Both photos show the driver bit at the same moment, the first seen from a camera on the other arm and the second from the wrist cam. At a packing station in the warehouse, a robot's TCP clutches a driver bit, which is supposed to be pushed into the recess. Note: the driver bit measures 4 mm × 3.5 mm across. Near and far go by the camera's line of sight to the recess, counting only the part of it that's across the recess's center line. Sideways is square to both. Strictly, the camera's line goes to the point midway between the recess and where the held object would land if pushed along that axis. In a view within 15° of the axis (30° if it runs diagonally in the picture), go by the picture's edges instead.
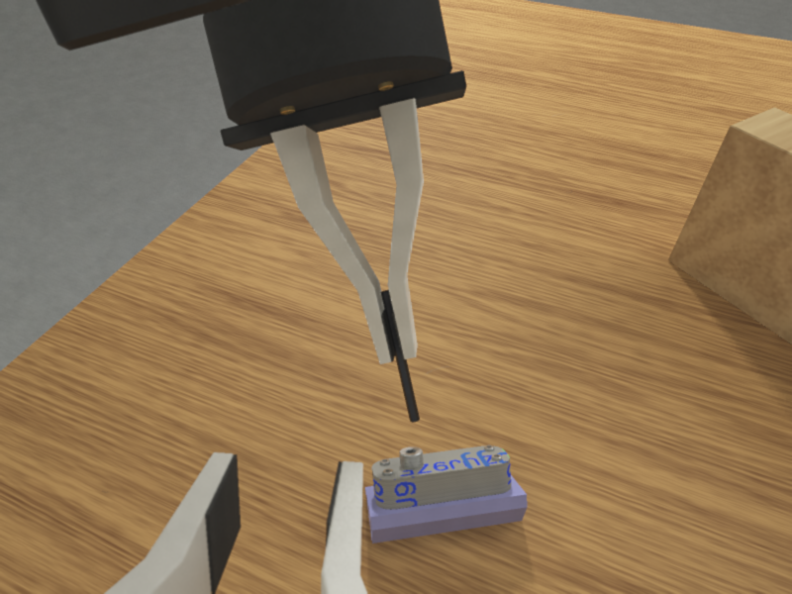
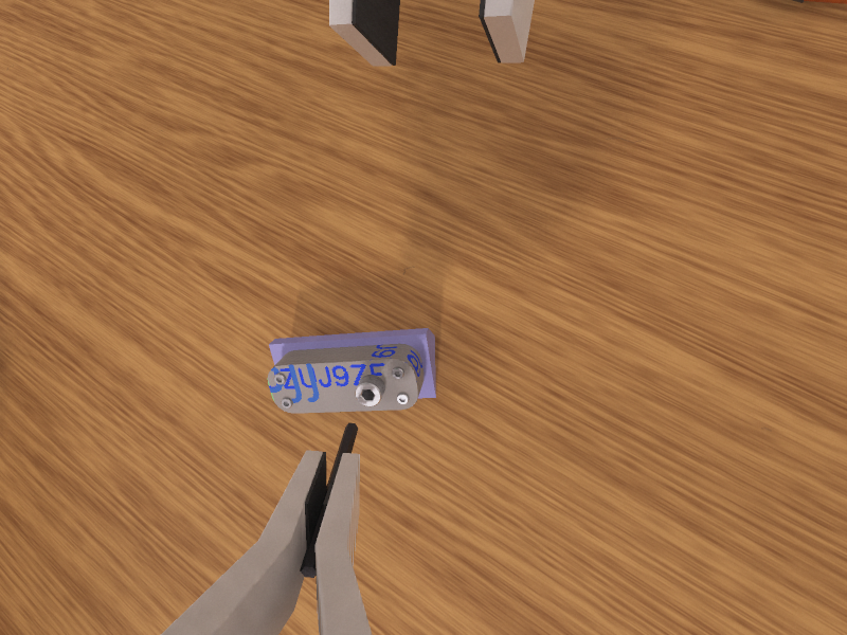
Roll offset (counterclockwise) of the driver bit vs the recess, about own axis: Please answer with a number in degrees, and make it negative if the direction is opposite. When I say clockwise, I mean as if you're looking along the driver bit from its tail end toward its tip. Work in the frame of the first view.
-12

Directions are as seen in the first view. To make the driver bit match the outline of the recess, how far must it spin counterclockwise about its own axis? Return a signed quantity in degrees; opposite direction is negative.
12

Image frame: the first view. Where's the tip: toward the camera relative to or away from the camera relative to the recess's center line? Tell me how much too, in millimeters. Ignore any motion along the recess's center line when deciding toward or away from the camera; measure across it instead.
5.7 mm away

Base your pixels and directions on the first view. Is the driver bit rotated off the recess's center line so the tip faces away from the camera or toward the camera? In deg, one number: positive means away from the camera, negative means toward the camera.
1

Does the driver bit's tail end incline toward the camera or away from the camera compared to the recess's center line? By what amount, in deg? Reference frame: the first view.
1° toward

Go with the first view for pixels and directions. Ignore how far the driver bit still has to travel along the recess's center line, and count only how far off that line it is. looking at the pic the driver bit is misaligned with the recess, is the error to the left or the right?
to the right

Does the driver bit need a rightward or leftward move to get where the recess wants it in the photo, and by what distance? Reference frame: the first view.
Leftward, 2.6 mm

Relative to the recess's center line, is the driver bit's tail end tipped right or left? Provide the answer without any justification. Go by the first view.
left

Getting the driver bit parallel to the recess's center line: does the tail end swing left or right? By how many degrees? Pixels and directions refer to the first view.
8° right

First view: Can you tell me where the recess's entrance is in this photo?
(410, 450)

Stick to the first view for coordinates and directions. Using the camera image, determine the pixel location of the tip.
(415, 420)

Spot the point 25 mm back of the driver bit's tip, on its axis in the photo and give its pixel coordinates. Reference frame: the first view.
(401, 360)

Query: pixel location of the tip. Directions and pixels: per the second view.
(352, 427)

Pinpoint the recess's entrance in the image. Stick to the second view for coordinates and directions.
(367, 395)

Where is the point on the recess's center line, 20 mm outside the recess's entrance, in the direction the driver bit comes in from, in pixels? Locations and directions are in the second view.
(348, 432)

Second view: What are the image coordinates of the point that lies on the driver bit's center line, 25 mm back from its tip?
(335, 481)

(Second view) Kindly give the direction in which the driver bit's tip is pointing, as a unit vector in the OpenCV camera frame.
[0.03, -0.36, 0.93]

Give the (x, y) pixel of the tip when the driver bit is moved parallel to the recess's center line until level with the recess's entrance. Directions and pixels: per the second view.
(361, 409)

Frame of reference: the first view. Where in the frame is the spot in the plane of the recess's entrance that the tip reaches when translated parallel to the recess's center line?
(417, 444)

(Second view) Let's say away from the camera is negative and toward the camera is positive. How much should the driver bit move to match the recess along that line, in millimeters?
+6.3 mm

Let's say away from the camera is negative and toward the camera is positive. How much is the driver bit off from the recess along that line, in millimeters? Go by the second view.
-6.3 mm

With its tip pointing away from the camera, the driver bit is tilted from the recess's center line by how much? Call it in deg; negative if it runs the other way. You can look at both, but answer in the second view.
5

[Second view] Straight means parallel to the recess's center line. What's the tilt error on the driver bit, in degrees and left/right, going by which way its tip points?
6° left

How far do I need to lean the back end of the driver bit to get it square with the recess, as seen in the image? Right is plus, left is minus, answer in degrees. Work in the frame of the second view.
-6°
